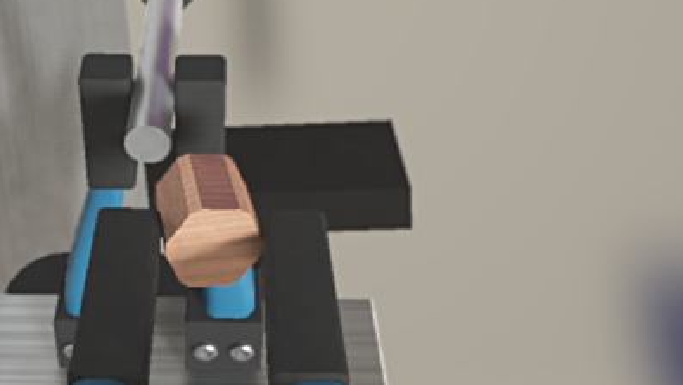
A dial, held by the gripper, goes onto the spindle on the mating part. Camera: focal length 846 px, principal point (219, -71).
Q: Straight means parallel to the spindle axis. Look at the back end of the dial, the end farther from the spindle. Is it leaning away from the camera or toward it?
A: Toward it

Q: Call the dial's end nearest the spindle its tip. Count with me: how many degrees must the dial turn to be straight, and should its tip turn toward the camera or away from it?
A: 7 degrees, toward the camera.

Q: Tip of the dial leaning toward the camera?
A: No

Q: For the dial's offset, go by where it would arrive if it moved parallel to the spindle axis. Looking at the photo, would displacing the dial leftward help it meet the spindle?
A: Yes

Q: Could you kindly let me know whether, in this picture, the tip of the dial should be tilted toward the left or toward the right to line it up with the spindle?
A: The tip should be tilted toward the right.

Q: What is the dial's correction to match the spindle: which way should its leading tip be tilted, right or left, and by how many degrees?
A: Right, 10 degrees

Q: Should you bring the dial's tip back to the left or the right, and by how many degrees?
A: The right, 10°
